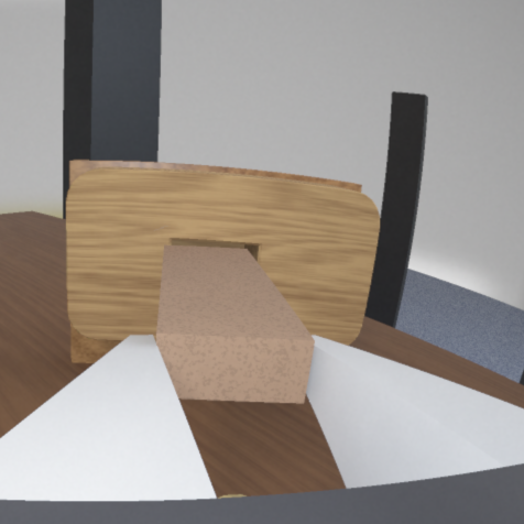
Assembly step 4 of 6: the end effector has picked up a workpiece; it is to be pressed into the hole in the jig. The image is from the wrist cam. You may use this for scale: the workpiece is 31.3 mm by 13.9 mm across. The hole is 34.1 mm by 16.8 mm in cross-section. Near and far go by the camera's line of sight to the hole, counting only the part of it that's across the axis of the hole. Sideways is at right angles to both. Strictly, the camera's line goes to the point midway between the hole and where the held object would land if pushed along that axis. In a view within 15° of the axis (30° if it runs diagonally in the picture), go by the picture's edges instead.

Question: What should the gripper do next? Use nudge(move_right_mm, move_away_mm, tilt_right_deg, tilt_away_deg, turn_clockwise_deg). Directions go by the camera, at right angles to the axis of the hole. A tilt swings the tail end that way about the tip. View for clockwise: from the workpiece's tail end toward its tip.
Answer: nudge(3.3, 2.4, 3, 3, 2)
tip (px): (204, 264)
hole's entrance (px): (214, 264)
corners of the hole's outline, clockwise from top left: (171, 240), (259, 246), (254, 287), (169, 282)
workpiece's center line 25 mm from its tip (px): (209, 281)
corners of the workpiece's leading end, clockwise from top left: (164, 245), (246, 248), (244, 284), (163, 280)
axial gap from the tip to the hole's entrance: 2.5 mm
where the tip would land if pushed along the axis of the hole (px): (204, 263)
